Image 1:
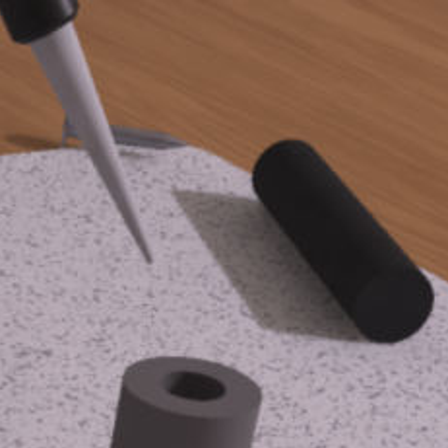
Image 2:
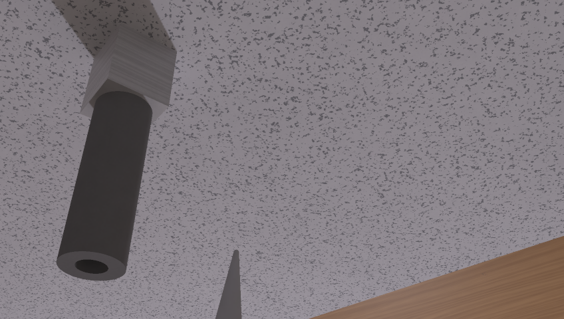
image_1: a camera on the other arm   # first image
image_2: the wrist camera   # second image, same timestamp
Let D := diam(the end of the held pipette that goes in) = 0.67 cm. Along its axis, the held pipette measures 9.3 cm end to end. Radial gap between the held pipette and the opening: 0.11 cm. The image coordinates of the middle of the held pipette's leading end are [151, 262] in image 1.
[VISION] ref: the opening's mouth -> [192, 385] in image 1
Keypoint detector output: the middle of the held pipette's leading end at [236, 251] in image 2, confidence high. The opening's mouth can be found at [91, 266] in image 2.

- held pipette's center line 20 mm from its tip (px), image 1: [96, 137]

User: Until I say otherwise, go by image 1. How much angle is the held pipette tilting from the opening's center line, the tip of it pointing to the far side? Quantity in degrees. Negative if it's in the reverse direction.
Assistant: -2.8

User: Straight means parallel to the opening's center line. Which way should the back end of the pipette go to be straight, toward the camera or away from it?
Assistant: Toward the camera, by 2.8°.

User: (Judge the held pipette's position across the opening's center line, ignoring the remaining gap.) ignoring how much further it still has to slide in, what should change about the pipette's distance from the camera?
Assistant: make it closer
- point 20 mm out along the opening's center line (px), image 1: [221, 239]

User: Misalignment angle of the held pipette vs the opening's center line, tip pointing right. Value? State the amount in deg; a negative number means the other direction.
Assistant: 33.4

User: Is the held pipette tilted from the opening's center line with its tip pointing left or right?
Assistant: right
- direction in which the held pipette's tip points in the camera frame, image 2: [-0.01, -0.35, 0.94]
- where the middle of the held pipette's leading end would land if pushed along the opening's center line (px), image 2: [236, 250]
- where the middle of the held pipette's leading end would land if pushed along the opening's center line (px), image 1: [151, 265]

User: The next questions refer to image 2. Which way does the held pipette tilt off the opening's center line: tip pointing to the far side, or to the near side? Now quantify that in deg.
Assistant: 33.1° to the far side
